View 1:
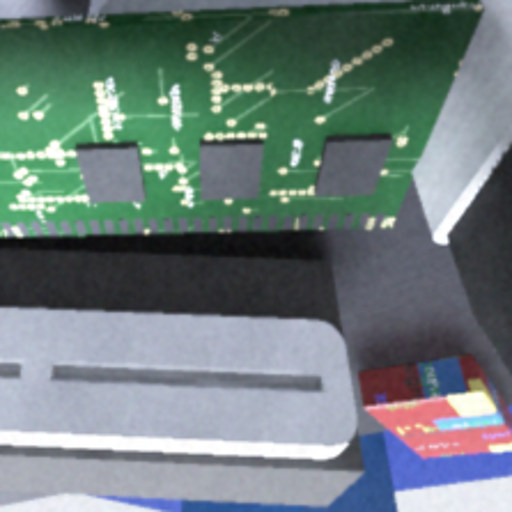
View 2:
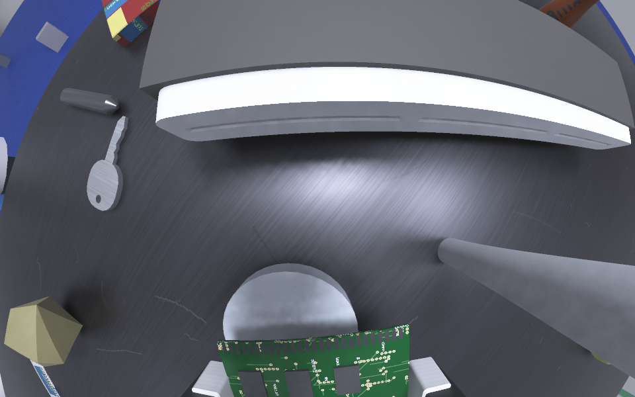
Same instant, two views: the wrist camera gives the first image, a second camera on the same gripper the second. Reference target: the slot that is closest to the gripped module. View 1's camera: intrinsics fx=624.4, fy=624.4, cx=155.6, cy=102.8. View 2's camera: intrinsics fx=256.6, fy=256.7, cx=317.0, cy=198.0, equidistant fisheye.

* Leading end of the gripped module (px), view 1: (188, 227)
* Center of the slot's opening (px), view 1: (186, 376)
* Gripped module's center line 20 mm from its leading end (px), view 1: (183, 139)
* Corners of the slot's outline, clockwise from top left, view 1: (52, 363), (321, 375), (323, 389), (50, 378)
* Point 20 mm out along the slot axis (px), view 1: (190, 339)
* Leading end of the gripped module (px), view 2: (310, 338)
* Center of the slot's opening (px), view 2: (292, 120)
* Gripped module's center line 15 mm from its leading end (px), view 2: (317, 379)
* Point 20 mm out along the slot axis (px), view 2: (295, 200)
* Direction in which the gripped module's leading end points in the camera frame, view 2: [-0.12, -0.99, 0.02]
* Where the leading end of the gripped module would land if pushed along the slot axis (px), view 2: (299, 120)
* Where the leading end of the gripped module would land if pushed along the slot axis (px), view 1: (177, 371)
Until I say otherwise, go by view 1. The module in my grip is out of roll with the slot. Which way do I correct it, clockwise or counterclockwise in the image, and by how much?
Clockwise, by 1.7°.
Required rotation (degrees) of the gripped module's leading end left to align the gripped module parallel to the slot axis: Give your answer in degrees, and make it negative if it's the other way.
3.8
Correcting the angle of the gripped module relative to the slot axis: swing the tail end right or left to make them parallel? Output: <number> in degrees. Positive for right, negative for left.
3.8
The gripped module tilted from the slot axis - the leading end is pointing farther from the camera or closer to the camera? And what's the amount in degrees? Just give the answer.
1.4° farther
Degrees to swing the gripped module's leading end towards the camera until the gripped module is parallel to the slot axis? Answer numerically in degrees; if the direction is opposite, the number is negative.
1.4
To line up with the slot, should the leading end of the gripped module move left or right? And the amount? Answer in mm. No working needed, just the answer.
1.8 mm right
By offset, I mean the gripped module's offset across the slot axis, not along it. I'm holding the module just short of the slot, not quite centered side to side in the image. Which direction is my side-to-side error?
Leftward.
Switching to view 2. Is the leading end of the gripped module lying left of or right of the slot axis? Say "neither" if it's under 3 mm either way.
neither
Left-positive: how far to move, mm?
1.8 mm
